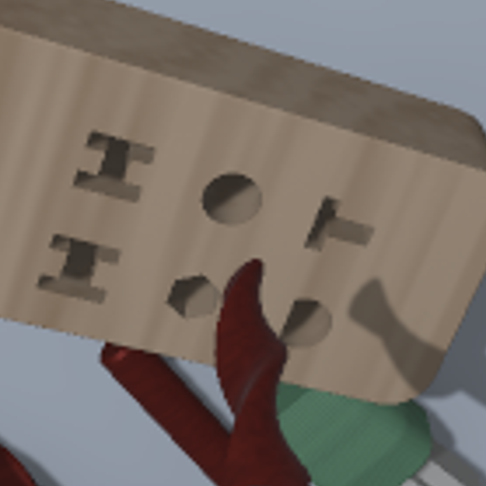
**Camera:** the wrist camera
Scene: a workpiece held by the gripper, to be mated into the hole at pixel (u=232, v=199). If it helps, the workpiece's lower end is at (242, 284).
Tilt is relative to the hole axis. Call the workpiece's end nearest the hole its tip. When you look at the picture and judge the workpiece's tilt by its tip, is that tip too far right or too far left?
The tip is too far left.
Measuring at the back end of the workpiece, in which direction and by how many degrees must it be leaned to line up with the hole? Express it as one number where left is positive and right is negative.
+3.4°
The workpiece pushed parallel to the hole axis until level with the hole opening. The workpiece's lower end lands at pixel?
(239, 146)
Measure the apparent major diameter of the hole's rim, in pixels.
61
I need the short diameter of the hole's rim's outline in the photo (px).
52
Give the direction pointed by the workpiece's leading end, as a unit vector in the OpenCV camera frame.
[-0.24, -0.43, 0.87]
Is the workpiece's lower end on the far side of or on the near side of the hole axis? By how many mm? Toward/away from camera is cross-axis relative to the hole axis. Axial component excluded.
7 mm to the near side
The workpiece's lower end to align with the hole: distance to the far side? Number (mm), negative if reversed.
7
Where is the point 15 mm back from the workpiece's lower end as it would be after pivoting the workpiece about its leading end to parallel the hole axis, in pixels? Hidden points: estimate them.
(245, 378)
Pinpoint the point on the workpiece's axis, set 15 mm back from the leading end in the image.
(255, 378)
